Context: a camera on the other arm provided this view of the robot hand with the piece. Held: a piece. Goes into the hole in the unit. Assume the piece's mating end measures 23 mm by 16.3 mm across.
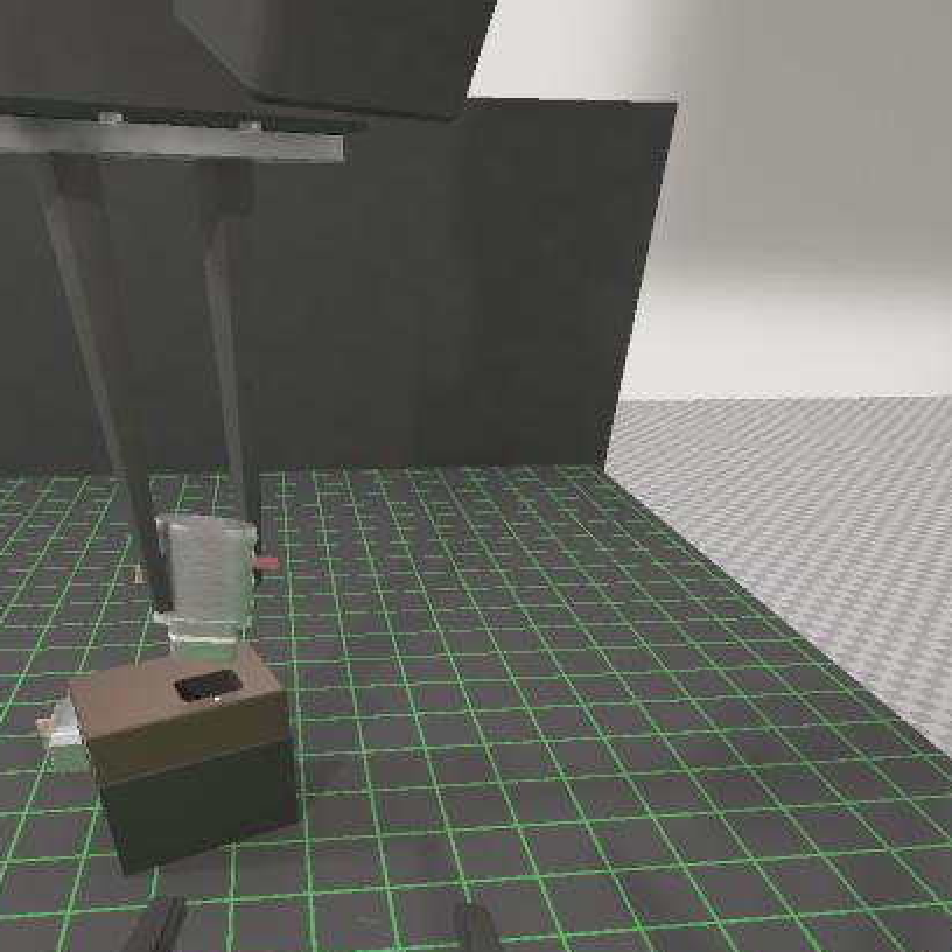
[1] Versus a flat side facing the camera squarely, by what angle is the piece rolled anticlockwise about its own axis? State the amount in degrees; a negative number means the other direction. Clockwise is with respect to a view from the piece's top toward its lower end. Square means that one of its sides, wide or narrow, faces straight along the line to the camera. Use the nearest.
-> 3
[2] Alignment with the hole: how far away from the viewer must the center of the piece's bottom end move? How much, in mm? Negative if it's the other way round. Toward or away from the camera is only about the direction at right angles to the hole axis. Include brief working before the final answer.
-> Lower end at (203, 652), hole at (208, 685)
Gap along the axis ≈ 13.6 mm
Pushed straight in, it lands at (208, 685)
Its miss has a component of 0.1 px away from the viewer
Scale that way ≈ 1.38 px/mm
Offset = 0.1 / 1.38 = 0.1 mm
So: -0.1
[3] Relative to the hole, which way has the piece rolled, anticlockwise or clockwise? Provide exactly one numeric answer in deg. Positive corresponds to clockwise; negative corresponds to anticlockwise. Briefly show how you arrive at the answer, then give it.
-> Across its lower end, its midline runs from (171, 651) to (233, 653)
Matched to the hole, that would run from (172, 654) to (232, 650)
So it's rolled about 14° clockwise
So: 14
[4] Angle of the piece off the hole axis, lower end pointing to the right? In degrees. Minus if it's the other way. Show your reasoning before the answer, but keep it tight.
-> Lower end at (203, 652)
30 mm back along its center line: (204, 570)
If it were straight, that would be at (190, 571)
The difference has a component of 14.0 px to the right
At about 3.05 px/mm, that's 14.0 / 3.05 = 4.6 mm
Its top leans asin(4.6 / 30) = 9° that way, so its lower end points to the left
So: -9
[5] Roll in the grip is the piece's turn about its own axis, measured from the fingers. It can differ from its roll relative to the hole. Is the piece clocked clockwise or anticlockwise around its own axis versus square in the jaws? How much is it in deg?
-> clockwise, 26°
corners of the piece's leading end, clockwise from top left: (171, 641), (232, 644), (235, 663), (171, 660)
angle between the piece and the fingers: 9°
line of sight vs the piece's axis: 64°
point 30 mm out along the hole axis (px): (197, 609)
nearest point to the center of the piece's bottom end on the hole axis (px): (203, 652)
